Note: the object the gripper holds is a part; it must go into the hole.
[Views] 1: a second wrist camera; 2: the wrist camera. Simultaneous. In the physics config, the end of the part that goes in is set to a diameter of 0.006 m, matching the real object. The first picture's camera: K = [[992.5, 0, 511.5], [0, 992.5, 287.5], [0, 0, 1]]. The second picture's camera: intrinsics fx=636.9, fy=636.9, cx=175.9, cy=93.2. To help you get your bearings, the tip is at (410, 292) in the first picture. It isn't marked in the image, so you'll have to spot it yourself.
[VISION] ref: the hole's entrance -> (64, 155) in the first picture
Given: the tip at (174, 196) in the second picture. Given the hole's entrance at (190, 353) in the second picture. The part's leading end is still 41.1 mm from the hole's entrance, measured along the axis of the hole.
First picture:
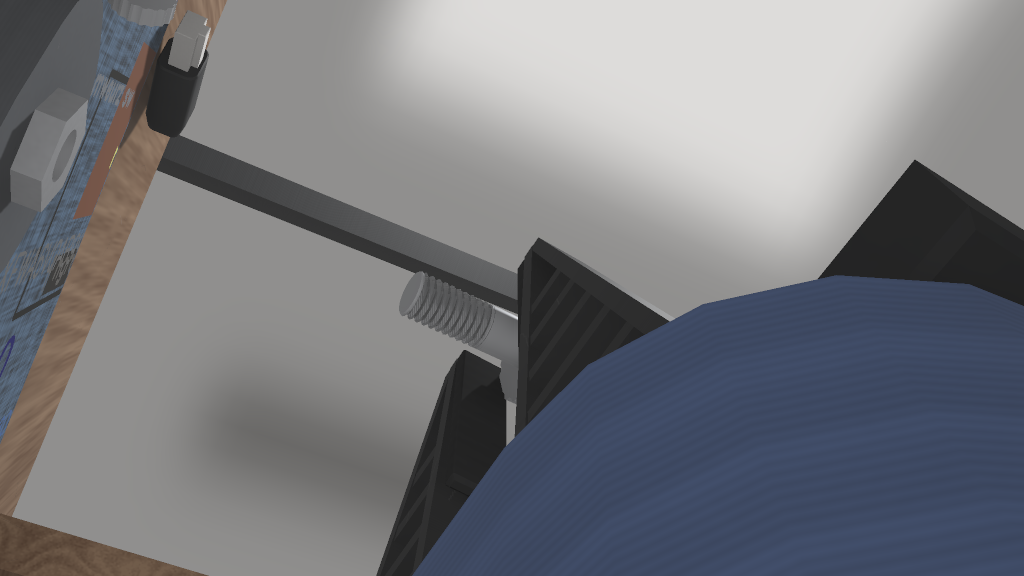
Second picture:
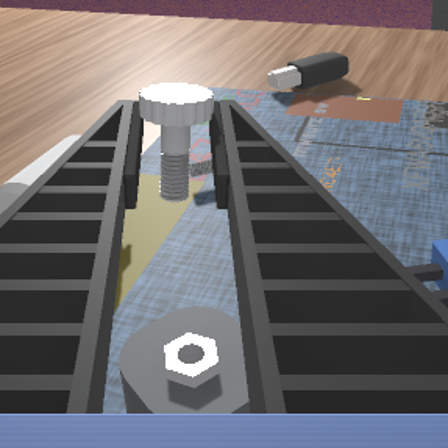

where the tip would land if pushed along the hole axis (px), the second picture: (191, 354)

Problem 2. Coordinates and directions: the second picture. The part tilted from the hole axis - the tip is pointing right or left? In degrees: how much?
left, 7°
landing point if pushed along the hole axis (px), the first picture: (64, 156)
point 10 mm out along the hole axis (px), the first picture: (154, 191)

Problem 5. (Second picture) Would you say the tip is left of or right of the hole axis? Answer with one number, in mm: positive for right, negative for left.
0.0

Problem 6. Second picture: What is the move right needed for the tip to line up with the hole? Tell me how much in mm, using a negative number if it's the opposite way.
0.0
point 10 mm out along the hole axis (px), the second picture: (187, 318)

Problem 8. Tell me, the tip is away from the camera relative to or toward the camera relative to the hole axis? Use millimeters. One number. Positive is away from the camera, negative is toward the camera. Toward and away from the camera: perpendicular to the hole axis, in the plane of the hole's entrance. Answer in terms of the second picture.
-0.1
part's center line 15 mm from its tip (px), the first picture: (514, 340)

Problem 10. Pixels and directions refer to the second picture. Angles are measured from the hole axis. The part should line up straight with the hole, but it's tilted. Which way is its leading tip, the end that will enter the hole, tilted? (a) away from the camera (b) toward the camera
b

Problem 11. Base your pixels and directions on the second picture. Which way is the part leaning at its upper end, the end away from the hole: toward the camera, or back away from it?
Back away from it
